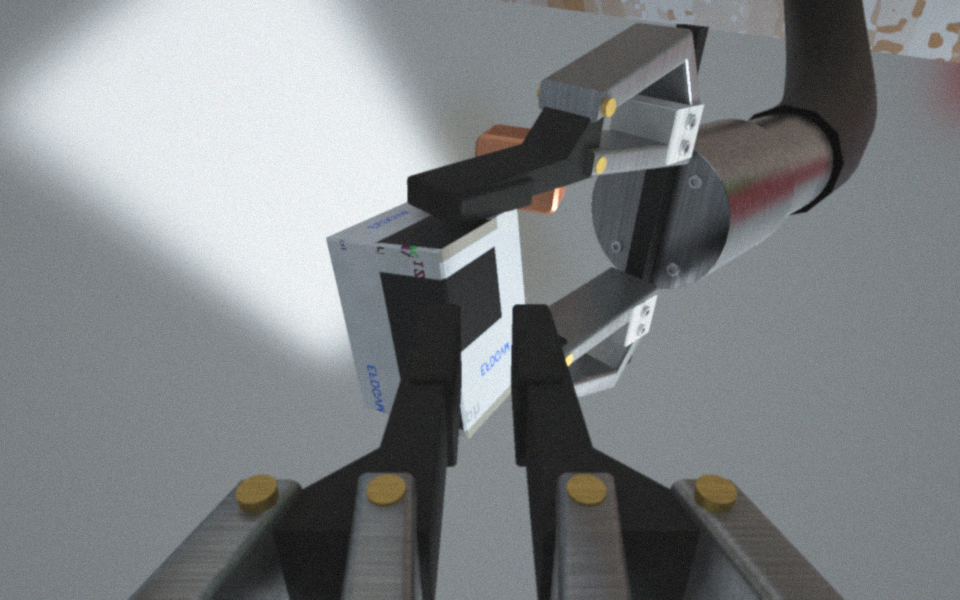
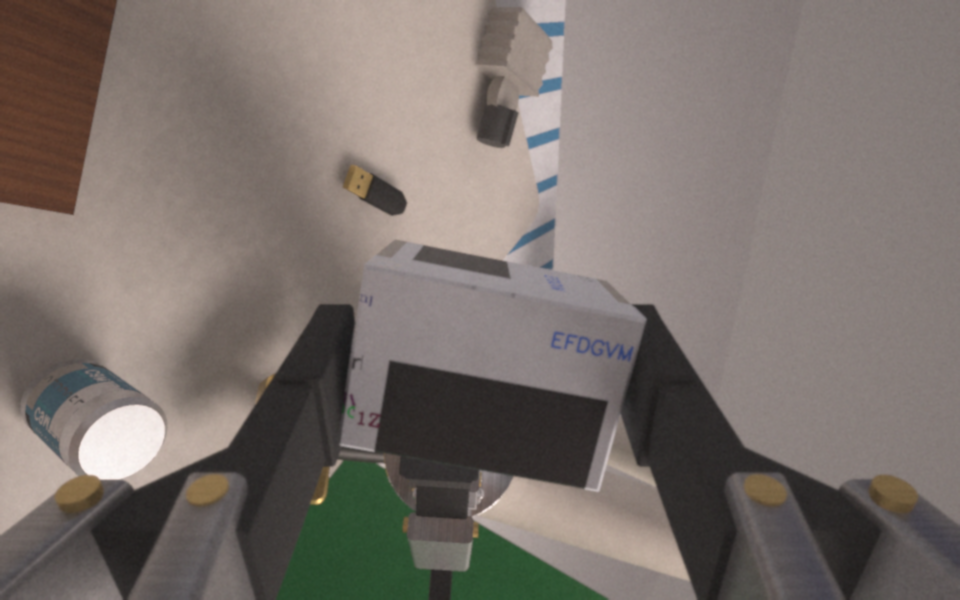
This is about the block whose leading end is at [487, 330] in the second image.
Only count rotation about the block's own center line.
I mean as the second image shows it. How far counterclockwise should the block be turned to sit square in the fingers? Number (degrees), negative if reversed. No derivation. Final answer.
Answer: 11
